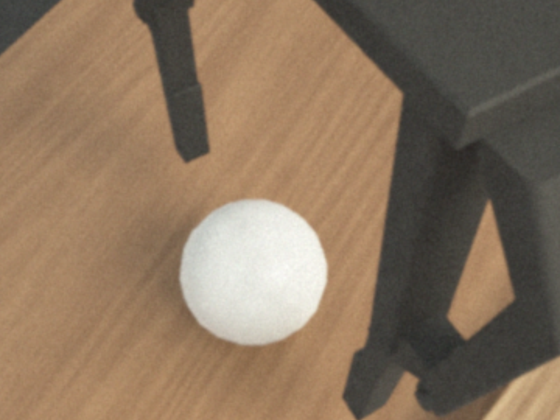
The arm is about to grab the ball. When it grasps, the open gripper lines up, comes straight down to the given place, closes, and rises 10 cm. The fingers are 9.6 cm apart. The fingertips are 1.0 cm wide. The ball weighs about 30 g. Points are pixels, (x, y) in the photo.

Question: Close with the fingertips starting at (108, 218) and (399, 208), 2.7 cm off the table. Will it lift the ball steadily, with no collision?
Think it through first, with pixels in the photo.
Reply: Way in: clear.
The fingers overlap it by 1.3 cm from their tips.
They only catch its edge, so the first finger pushes it aside.
Answer: No.
